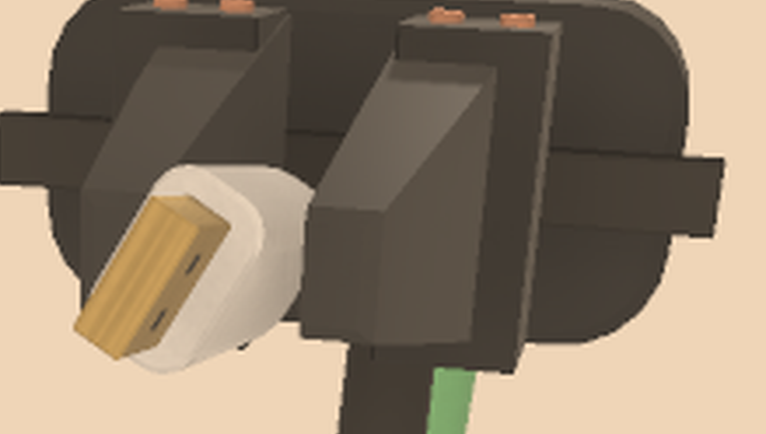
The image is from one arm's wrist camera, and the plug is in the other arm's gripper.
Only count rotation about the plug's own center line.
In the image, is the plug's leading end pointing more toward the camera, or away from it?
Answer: Toward
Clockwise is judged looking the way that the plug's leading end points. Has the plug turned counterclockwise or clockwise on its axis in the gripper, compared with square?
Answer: Counterclockwise
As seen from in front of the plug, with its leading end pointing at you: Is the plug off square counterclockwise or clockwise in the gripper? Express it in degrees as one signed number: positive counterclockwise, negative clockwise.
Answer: -29
